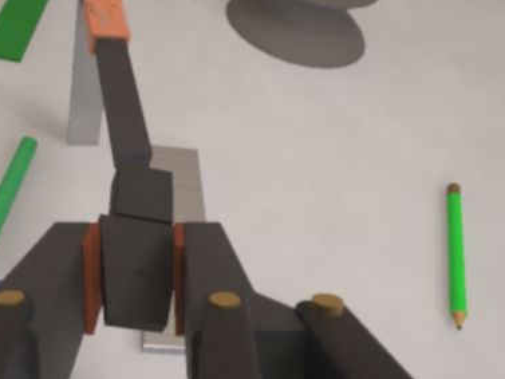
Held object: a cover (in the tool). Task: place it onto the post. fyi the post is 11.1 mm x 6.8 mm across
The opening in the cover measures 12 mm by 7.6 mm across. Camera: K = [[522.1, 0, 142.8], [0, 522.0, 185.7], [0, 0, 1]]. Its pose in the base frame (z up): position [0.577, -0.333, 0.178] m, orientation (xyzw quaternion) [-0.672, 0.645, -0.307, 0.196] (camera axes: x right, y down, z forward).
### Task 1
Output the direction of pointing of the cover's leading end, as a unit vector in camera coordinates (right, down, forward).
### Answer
[0.03, -0.79, 0.61]
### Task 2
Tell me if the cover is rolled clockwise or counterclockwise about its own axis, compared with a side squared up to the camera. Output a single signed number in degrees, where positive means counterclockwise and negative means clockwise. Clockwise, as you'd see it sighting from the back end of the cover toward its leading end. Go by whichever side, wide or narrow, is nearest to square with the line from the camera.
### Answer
-13
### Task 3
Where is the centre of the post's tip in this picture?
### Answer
(133, 160)
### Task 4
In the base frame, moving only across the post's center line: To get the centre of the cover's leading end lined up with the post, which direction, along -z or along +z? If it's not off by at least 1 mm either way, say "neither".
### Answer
-z
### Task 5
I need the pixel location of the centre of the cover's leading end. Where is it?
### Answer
(141, 178)
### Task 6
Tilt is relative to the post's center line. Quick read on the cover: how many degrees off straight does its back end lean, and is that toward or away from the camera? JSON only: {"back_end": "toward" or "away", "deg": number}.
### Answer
{"back_end": "away", "deg": 2}
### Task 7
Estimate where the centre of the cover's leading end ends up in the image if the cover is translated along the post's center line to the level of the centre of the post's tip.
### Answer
(135, 149)
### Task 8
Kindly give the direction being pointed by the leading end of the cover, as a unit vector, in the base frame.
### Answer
[1.00, -0.04, 0.08]
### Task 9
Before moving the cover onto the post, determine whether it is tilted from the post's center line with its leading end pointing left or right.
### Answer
Right
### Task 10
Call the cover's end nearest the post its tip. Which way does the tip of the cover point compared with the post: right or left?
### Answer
Right
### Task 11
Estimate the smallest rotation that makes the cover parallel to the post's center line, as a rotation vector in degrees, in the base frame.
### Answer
[-1, 5, 10]
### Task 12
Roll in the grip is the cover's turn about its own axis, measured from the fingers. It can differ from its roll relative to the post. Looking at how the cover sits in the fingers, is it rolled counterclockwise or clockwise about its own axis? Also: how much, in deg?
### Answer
Clockwise, 17 degrees
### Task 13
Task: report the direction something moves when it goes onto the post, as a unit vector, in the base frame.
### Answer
[0.99, 0.14, 0.00]
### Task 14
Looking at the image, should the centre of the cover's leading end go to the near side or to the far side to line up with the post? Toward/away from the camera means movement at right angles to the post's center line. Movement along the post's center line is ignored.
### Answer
Far side
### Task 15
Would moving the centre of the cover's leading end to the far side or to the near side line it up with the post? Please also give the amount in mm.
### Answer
Far side, 4.9 mm
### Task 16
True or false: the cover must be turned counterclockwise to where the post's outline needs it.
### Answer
True
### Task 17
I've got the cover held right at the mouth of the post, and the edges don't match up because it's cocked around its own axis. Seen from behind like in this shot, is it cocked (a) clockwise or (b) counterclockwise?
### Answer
a
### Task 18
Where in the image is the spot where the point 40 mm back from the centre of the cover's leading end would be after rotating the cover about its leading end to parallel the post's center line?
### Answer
(167, 305)
